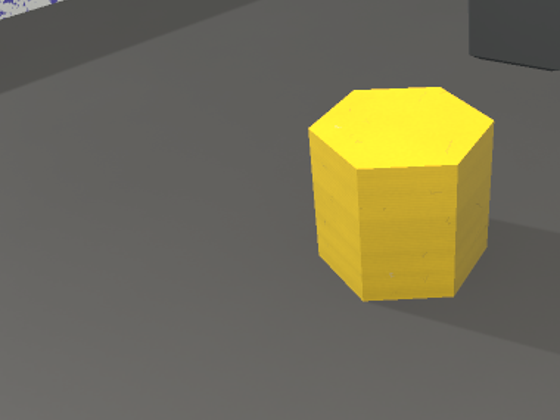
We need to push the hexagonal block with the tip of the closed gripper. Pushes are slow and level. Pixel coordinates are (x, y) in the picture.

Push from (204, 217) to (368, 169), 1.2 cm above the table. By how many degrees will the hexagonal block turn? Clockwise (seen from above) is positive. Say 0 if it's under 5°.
38
